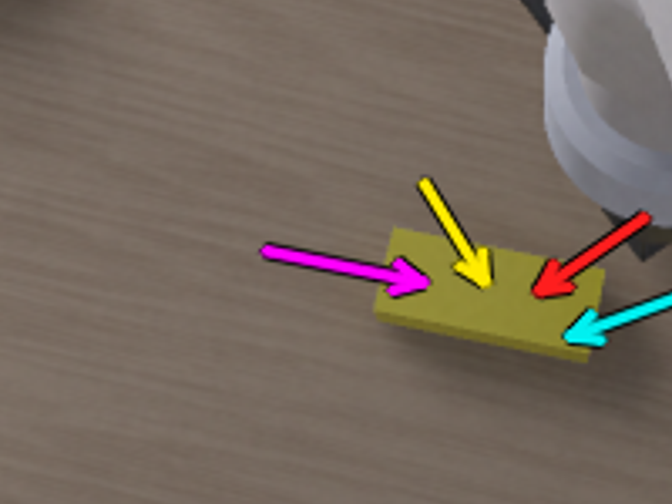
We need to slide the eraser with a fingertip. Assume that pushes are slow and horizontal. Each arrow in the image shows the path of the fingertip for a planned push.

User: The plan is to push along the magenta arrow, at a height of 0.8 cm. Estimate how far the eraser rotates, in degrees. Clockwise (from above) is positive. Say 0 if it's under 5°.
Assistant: 0
